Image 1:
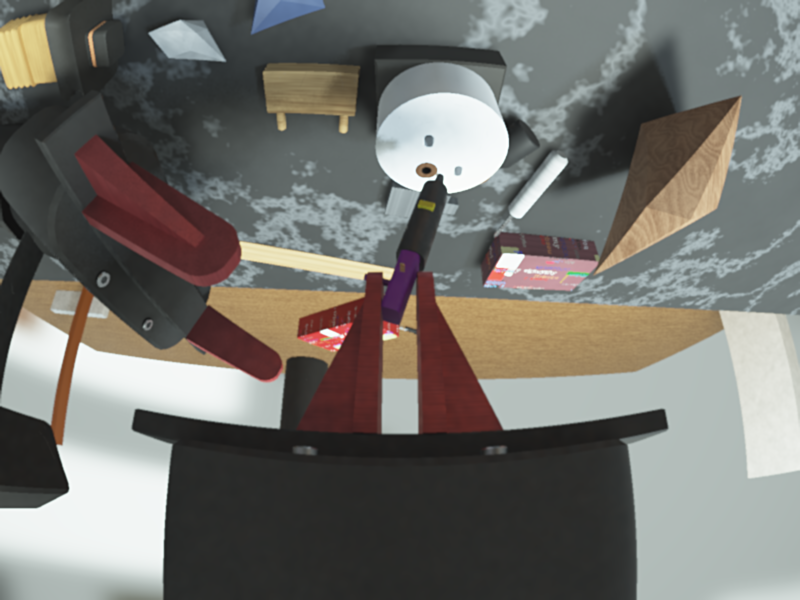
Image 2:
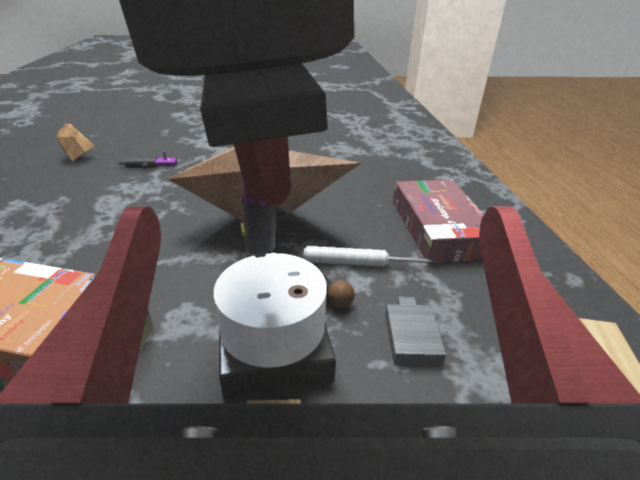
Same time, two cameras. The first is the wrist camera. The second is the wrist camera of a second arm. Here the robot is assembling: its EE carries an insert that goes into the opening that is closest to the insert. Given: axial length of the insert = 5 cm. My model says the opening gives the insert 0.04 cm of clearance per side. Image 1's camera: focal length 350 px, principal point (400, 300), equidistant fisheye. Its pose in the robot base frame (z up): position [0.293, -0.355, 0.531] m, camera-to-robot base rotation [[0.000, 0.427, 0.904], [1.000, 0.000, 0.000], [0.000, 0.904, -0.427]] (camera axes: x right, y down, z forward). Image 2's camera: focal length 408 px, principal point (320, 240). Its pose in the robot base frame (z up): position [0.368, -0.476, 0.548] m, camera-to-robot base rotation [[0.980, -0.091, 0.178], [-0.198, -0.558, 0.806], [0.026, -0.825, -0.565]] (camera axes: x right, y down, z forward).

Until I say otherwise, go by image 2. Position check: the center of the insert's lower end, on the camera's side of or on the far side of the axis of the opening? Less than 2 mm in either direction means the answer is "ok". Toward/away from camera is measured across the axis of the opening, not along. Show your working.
Image 2: tip at (260, 255), opening at (263, 295)
Image 1: tip at (440, 178), opening at (428, 141)
Let g be the gap along the axis, d the offset away from image 2's camera, and s the offset to the right in image 2
s ≈ -0.3 mm
In image 2 it looks 16.2 mm out along the axis: 0.74 g + 0.67 d = 16.2
In image 1 it looks 2.7 mm across the axis (right is positive): 0.99 d - 0.17 s = 2.7
Solving: g = 19.5 mm, d = 2.7 mm
So: Far side
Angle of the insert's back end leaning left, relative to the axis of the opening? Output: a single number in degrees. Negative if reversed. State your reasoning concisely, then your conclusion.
Tip at (260, 255)
20 mm back along its center line: (259, 223)
If it were straight, that would be at (257, 212)
The difference has a component of 1.6 px right
At about 2.73 px/mm, that's 1.6 / 2.73 = 0.6 mm
Its back end leans asin(0.6 / 20) = 2° that way, so its tip points left
So: -2
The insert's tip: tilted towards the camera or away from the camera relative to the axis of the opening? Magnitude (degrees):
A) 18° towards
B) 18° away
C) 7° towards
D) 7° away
B
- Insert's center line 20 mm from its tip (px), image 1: (423, 225)
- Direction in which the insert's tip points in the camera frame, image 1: [0.31, -0.87, 0.39]
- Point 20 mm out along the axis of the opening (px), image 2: (261, 257)
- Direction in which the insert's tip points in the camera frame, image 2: [-0.10, 0.61, 0.78]
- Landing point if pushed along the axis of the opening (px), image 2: (262, 291)
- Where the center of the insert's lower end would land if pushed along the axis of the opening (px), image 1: (436, 141)
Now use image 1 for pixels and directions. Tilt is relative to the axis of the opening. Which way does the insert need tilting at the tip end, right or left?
Left
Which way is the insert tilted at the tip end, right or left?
Right
